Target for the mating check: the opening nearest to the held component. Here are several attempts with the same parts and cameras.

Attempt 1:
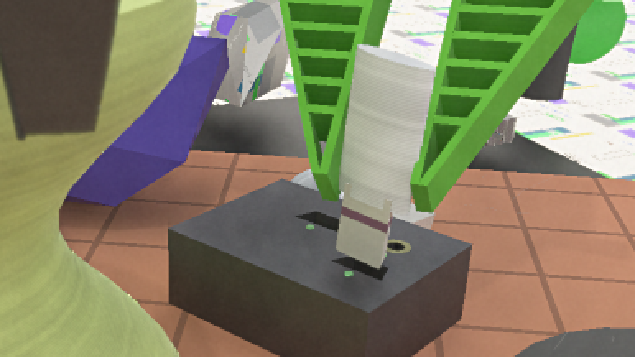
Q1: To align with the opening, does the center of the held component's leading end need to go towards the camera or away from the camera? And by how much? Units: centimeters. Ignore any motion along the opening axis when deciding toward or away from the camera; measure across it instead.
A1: Towards, 0.23 cm

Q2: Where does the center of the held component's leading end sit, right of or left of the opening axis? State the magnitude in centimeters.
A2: Left, 0.03 cm

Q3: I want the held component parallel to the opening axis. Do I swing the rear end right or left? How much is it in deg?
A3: Left, 3 degrees

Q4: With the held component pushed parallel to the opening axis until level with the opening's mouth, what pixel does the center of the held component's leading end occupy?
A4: (362,261)

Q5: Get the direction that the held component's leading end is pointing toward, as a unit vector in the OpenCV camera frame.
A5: [-0.09, 0.86, 0.50]

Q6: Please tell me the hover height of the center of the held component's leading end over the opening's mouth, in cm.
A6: 0.15 cm

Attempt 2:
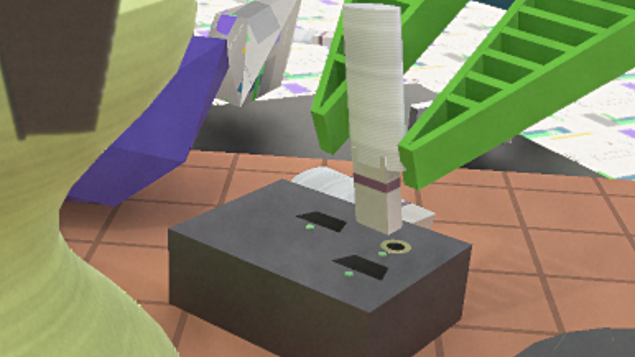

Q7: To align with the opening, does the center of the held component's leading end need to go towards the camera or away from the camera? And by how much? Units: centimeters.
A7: Away, 0.20 cm

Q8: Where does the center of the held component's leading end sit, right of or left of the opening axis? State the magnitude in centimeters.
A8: Right, 0.32 cm

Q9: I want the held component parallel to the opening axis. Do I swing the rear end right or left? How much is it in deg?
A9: Right, 8 degrees

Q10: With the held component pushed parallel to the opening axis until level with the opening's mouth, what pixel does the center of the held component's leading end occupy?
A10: (376,270)

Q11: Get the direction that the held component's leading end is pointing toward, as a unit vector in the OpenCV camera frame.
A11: [0.09, 0.93, 0.36]

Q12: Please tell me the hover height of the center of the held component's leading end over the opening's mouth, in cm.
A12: 1.19 cm
